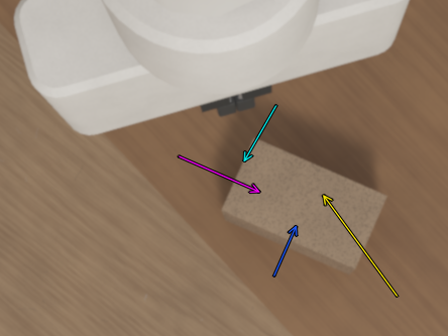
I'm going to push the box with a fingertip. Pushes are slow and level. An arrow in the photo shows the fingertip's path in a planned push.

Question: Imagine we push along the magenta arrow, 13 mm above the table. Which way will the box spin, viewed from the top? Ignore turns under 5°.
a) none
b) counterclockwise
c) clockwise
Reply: a
